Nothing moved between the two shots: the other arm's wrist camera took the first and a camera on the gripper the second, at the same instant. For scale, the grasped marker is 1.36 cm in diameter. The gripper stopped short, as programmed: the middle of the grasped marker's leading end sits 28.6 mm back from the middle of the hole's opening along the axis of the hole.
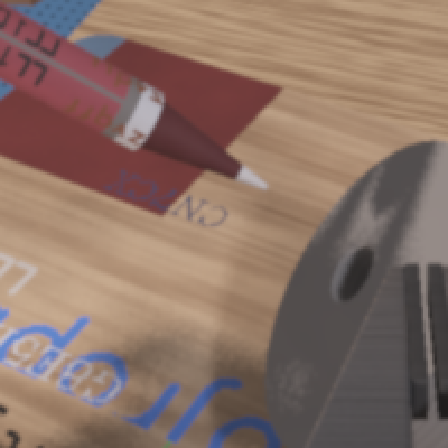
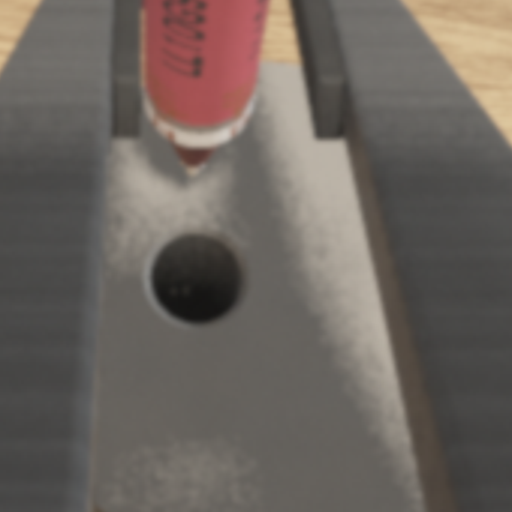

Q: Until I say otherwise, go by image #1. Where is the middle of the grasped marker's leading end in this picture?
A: (265, 187)

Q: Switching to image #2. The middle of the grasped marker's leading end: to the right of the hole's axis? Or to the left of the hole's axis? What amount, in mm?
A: 3.5 mm left

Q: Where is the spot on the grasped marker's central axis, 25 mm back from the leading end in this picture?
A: (197, 110)

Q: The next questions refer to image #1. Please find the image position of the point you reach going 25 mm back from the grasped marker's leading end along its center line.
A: (169, 134)

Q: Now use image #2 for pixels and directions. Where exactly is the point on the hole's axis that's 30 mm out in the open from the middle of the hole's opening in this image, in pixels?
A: (208, 223)

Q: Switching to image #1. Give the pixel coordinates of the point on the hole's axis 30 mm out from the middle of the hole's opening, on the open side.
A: (247, 217)

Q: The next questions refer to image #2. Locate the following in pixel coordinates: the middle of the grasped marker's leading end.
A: (192, 171)

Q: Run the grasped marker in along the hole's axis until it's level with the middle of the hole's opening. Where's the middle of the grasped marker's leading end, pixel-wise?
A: (182, 226)

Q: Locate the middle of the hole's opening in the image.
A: (196, 276)

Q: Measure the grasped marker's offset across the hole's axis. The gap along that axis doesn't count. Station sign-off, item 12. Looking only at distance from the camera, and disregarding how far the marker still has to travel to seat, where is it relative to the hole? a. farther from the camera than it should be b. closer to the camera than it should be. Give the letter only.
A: a

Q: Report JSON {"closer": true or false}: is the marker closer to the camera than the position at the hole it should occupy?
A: {"closer": false}

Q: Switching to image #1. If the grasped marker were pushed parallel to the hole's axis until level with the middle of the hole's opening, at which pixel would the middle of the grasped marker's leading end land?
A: (363, 241)

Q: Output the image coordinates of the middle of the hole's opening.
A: (351, 272)

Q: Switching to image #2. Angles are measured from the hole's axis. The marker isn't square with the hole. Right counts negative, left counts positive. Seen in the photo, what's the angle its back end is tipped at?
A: 2°

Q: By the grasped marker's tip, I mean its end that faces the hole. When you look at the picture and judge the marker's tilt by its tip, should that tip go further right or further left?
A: The tip should go further left.

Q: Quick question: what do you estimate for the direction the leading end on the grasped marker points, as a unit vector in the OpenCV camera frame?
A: [0.01, 0.44, 0.90]
